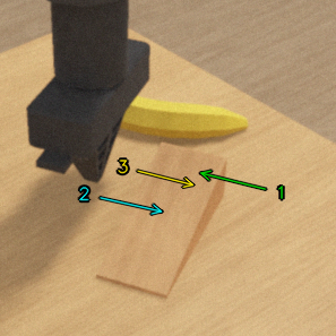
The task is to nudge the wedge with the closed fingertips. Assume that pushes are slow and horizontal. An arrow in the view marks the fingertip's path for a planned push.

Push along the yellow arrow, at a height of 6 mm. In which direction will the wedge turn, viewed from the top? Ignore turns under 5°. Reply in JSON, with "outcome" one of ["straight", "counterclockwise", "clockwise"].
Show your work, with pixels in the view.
The push goes from (137, 170) to (192, 184).
In the view, it goes mostly right.
The center of mass is at (172, 208). Projected to the push's height, it's at (171, 214).
The push's line passes above the center of mass.
Pushing right, above the center of mass, turns it clockwise.
Answer: {"outcome": "clockwise"}
